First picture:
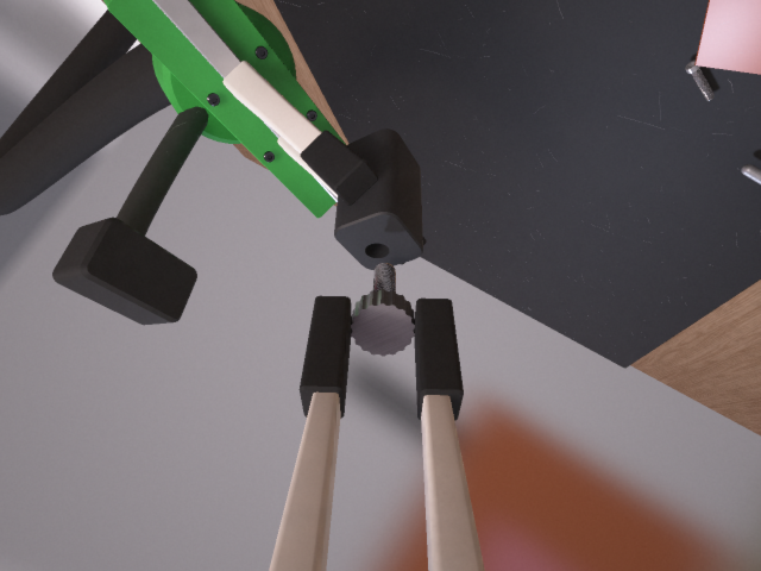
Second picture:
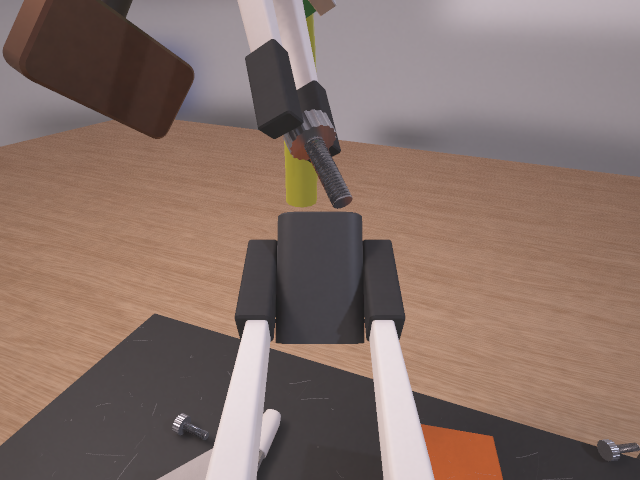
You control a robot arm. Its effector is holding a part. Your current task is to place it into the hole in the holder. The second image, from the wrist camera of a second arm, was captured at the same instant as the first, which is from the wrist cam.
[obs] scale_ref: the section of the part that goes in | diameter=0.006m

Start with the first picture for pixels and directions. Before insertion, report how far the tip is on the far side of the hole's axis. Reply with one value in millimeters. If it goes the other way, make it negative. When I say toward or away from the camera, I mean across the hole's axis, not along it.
3.4
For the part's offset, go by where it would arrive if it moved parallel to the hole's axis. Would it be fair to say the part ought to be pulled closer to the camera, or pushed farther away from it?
pulled
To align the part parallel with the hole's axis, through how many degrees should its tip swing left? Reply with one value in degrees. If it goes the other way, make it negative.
1
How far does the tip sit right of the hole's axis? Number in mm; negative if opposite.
2.3
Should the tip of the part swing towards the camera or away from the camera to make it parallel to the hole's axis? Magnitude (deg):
towards, 26°
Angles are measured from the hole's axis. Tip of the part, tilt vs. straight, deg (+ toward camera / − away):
-26°
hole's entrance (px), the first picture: (377, 251)
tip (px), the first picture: (384, 271)
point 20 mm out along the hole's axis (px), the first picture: (374, 315)
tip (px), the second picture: (343, 202)
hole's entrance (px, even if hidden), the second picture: (327, 218)
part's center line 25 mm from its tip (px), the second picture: (308, 132)
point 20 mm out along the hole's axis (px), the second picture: (327, 146)
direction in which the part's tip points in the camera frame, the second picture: [0.38, 0.85, -0.37]
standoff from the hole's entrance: 4.3 mm
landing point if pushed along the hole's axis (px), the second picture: (343, 218)
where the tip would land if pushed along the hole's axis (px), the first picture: (385, 258)
